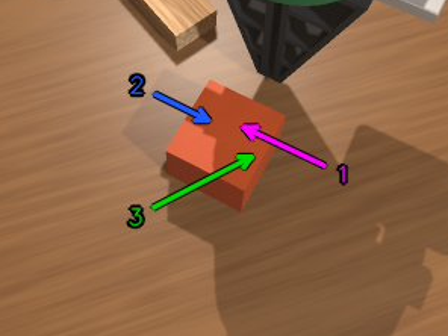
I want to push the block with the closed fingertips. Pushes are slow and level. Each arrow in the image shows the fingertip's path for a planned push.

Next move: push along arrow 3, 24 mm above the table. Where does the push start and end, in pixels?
From (153, 207) to (251, 156)

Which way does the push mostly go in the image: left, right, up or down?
right

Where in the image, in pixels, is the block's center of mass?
(225, 146)

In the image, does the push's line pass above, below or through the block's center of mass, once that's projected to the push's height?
Below it

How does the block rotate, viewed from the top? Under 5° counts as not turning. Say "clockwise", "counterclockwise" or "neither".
counterclockwise
